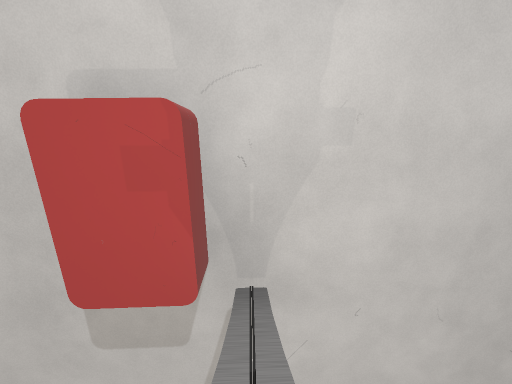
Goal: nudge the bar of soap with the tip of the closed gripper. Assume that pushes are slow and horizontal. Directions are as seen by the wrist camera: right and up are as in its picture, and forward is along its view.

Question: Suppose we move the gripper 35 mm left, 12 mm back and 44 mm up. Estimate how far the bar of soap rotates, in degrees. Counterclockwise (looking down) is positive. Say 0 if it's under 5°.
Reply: 0
